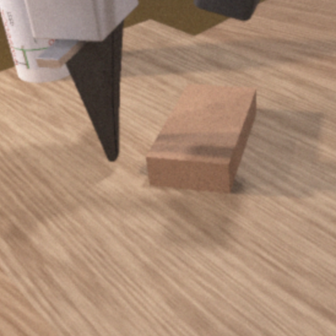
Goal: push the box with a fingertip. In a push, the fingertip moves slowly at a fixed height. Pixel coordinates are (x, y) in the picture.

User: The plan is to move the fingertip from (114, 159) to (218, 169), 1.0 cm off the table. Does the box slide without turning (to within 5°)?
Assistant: No
